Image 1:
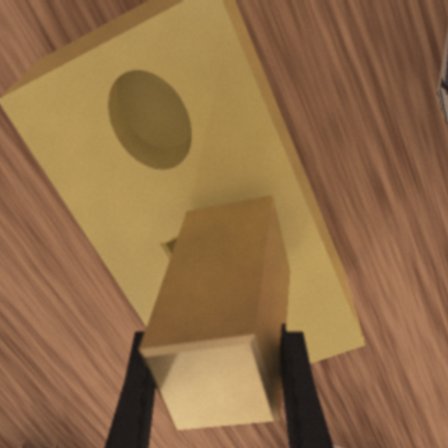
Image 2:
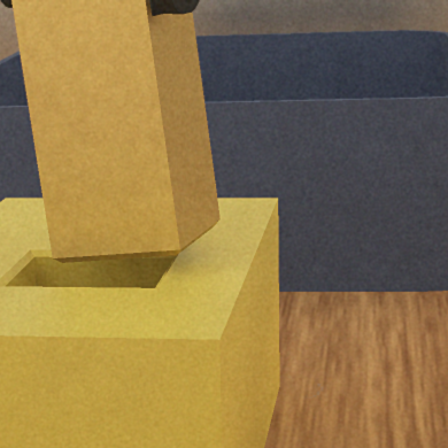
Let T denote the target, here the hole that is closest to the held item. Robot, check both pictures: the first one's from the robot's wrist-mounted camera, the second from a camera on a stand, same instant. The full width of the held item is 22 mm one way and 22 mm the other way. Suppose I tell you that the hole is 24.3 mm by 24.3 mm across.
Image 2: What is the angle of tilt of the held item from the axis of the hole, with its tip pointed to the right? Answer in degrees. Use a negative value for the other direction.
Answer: 6
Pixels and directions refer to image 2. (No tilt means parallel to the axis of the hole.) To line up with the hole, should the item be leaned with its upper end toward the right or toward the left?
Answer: Its upper end should be leaned toward the right.
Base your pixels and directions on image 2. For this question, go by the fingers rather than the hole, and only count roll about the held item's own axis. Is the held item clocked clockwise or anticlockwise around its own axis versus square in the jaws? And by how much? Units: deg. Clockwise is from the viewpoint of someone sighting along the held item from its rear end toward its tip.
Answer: 15° anticlockwise
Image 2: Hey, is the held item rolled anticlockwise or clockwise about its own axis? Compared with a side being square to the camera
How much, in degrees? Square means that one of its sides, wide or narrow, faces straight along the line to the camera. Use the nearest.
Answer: 21° clockwise
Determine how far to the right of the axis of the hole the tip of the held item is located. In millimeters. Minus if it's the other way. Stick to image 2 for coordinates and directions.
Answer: 8.2
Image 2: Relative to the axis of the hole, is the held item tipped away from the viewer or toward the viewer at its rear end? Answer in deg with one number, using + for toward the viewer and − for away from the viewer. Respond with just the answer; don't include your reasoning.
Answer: -1
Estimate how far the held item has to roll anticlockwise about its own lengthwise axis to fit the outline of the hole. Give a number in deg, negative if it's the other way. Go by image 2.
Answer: 10
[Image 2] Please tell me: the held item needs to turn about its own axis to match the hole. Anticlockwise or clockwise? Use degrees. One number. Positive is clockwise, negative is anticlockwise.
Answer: -10
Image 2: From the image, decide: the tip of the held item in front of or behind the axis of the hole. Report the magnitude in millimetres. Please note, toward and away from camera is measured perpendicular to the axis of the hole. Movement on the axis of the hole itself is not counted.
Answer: 5.2 mm behind
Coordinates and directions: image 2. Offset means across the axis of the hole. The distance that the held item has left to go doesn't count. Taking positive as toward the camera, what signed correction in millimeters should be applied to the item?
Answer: +5.2 mm
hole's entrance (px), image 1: (225, 264)
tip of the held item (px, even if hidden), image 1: (240, 239)
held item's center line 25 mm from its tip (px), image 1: (229, 295)
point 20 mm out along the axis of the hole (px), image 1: (224, 306)
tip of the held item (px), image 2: (139, 244)
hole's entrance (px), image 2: (89, 267)
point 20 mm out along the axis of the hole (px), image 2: (85, 146)
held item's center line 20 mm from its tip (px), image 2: (121, 126)
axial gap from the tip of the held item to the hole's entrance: 2.5 mm
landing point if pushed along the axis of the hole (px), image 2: (139, 259)
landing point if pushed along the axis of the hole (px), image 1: (240, 234)
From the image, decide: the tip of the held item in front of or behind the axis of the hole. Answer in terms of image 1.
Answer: in front
